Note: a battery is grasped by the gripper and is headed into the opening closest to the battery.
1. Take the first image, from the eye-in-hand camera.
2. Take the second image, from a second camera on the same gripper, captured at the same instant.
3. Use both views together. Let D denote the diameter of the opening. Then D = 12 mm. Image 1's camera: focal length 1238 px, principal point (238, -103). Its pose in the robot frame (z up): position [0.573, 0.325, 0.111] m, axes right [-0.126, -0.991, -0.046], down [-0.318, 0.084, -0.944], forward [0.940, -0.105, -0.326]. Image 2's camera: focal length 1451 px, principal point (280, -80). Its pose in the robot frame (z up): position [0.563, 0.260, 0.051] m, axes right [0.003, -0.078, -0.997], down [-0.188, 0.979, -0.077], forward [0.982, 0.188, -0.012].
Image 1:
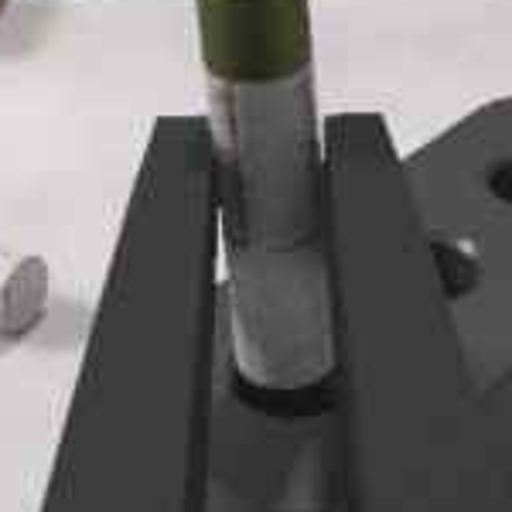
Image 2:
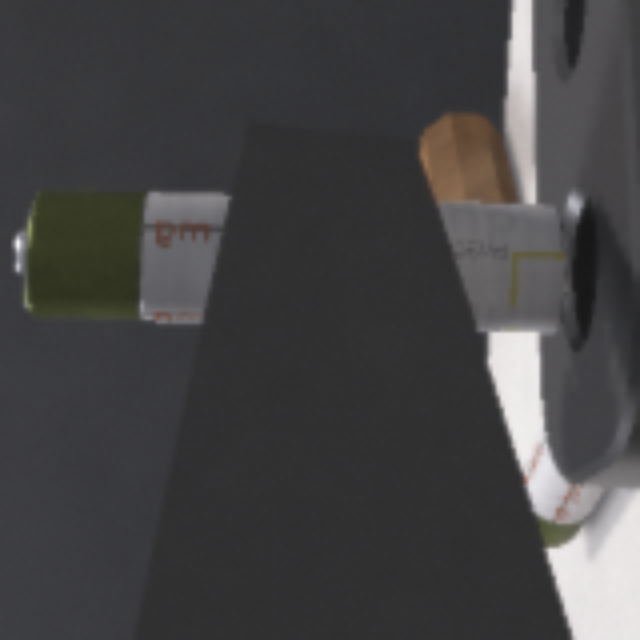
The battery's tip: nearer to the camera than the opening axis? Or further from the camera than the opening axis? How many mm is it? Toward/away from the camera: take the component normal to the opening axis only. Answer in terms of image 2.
further, 0.4 mm
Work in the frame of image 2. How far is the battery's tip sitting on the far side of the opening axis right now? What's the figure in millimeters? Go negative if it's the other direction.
0.4
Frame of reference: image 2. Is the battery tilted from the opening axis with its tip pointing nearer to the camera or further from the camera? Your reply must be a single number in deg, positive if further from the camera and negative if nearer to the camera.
-1
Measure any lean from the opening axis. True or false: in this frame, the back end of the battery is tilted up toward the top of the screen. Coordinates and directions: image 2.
False
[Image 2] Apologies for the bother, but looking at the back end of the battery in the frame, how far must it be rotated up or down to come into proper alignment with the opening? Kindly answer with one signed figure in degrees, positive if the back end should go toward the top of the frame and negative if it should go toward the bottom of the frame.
+2°
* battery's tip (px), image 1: (287, 356)
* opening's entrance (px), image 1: (292, 370)
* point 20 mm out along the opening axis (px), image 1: (286, 205)
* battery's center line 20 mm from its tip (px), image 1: (270, 190)
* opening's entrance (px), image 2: (577, 266)
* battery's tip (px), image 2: (556, 268)
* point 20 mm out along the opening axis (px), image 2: (340, 248)
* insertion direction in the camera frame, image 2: [1.00, 0.08, 0.01]
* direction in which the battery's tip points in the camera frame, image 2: [1.00, 0.03, 0.00]
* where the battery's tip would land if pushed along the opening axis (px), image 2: (576, 270)
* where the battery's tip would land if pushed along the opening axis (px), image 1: (287, 369)
